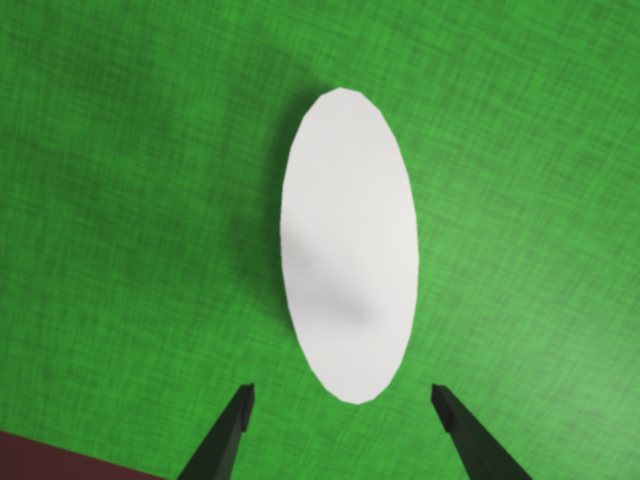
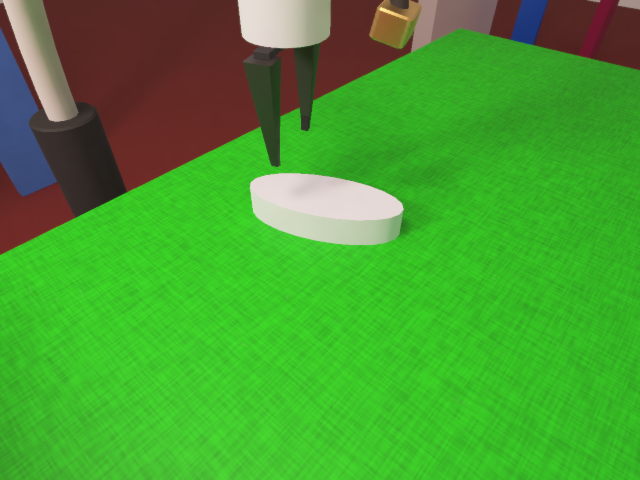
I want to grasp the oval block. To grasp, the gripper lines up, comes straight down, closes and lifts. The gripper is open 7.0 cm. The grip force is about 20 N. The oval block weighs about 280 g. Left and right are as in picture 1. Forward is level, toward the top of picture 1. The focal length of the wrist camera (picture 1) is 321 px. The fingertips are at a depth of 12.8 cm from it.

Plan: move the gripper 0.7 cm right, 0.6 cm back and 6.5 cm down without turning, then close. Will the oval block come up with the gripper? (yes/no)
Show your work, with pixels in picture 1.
Open fingertips: (288, 326) and (405, 326)
Their height above the table: 1.6 cm
Way in: clear.
The fingers overlap it by 1.8 cm from their tips.
Width at the pads: 6.0 cm
Once gripped, the pads press on it about 15° from head-on.
Weight: about 280 g
Center of mass: (347, 254), 4.5 cm horizontally from the middle of where it's gripped
The pads can hold that.
Answer: yes
